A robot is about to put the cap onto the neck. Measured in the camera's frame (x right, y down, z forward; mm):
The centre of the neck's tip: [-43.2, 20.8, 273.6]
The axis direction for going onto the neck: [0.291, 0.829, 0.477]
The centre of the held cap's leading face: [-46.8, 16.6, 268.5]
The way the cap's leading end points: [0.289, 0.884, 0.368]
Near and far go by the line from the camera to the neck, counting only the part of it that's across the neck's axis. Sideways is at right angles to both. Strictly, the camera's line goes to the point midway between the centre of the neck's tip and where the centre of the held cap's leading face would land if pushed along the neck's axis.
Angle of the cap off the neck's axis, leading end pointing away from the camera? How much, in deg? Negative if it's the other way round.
-6.6

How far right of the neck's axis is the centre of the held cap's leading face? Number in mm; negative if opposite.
-2.4

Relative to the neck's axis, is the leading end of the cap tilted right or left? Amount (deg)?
2.5° left

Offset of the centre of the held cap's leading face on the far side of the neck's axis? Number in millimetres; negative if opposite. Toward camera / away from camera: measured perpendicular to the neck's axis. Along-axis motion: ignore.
-1.6
